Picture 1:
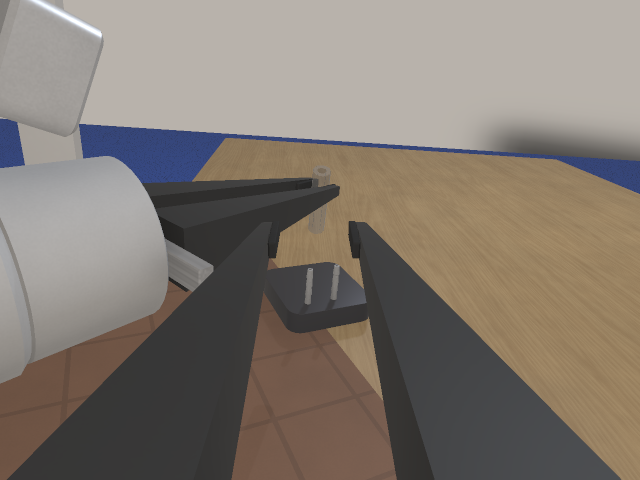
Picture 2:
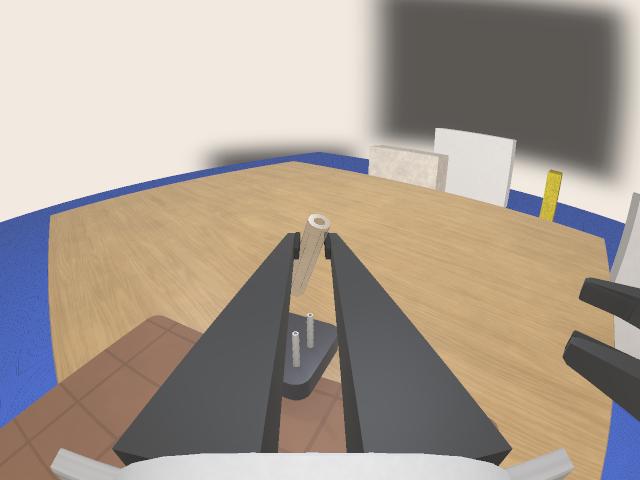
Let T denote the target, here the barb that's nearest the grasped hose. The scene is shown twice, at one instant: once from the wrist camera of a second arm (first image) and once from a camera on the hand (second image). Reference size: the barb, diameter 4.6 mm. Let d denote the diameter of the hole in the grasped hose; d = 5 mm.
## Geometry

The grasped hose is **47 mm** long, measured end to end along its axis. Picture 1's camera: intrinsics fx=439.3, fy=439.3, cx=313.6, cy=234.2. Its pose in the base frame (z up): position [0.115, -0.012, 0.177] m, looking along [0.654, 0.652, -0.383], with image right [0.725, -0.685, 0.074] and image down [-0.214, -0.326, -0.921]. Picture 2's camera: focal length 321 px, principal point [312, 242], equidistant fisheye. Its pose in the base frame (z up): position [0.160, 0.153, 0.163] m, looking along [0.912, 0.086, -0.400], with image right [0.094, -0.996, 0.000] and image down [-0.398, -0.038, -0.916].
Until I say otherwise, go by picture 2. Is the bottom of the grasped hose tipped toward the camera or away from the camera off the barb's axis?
Away
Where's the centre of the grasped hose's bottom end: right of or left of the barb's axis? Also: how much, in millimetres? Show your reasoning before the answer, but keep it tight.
Bottom at [295, 289], barb at [295, 333]
Gap along the axis ≈ 29.6 mm
Pushed straight on, it lands at [296, 331]
Its miss has a component of 1.5 px right
Scale that way ≈ 1.72 px/mm
Offset = 1.5 / 1.72 = 0.9 mm
=> 0.9 mm right
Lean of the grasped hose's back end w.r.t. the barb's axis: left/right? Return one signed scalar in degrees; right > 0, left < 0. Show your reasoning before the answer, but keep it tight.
Bottom at [295, 289]
30 mm back along its center line: [309, 249]
If it were straight, that would be at [293, 237]
The difference has a component of 14.8 px right
At about 2.07 px/mm, that's 14.8 / 2.07 = 7.1 mm
Its back end leans asin(7.1 / 30) = 14° that way, so its bottom points left
=> 14
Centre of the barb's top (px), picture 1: [310, 269]
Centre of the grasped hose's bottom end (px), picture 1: [316, 228]
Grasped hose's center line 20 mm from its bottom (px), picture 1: [318, 205]
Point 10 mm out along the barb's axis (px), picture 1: [311, 256]
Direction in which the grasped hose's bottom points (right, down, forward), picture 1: [-0.07, 0.70, 0.71]
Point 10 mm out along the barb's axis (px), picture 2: [294, 319]
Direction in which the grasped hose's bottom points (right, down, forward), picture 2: [-0.26, 0.72, 0.64]
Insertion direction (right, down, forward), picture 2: [0.00, 0.92, 0.40]
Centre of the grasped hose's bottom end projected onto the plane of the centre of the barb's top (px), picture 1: [312, 269]
